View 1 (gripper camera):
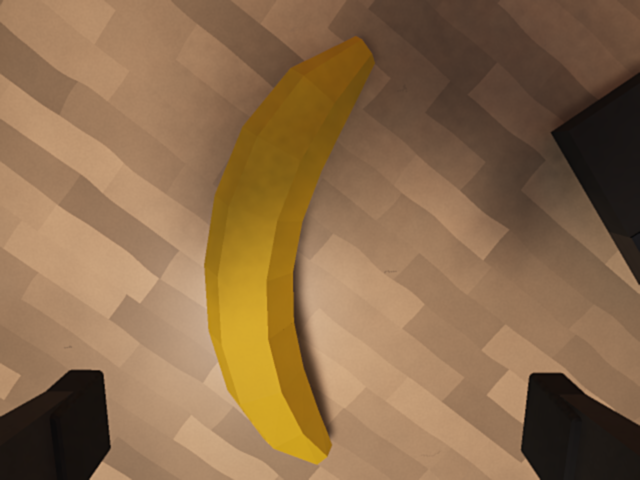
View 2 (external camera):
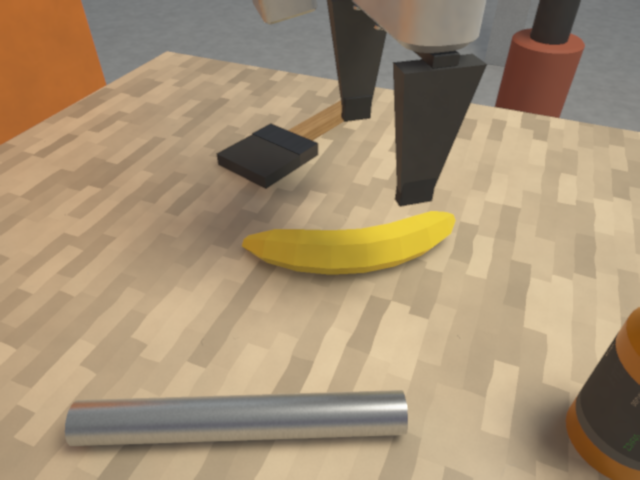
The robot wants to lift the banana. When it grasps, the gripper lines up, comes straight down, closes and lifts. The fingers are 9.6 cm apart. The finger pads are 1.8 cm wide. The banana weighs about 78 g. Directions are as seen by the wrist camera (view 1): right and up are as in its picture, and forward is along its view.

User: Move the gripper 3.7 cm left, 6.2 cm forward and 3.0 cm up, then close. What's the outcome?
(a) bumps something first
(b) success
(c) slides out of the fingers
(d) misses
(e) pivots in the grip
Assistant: b

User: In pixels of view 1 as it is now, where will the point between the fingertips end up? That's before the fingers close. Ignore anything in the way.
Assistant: (218, 265)

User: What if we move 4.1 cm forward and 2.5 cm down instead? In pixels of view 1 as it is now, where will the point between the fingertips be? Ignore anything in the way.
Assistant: (317, 438)

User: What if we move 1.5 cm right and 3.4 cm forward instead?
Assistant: (367, 368)

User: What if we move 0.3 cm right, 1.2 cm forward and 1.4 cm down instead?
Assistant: (327, 448)

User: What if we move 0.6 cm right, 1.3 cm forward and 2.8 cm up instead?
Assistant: (340, 283)
